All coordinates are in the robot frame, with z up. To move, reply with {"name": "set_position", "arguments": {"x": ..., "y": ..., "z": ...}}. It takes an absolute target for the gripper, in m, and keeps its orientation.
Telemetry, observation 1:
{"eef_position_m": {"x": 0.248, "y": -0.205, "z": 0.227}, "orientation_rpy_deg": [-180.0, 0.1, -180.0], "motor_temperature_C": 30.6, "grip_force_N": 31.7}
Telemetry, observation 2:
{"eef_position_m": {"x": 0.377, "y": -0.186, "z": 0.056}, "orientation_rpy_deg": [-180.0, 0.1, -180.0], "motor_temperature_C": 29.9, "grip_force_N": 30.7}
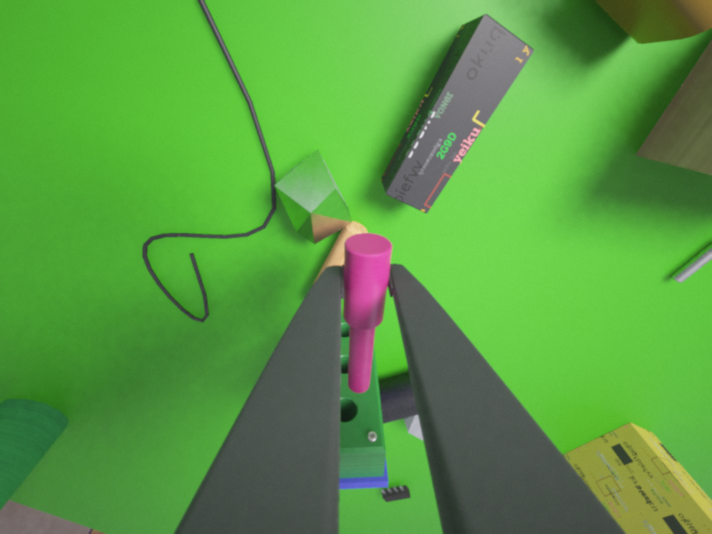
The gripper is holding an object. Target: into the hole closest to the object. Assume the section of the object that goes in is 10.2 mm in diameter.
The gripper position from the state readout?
{"x": 0.377, "y": -0.186, "z": 0.056}
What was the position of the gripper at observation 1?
{"x": 0.248, "y": -0.205, "z": 0.227}
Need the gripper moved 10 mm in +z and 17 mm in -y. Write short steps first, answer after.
Now at {"x": 0.377, "y": -0.186, "z": 0.056}
Move by {"x": 0.000, "y": -0.017, "z": 0.010}
x: 0.377 + 0.000 = 0.377
y: -0.186 - 0.017 = -0.203
z: 0.056 + 0.010 = 0.066
Answer: {"name": "set_position", "arguments": {"x": 0.377, "y": -0.203, "z": 0.066}}
